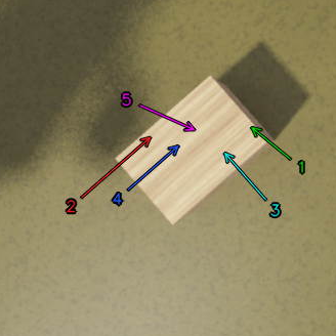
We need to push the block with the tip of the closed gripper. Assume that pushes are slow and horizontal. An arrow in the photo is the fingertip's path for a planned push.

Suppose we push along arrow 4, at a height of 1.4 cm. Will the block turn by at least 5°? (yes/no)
yes
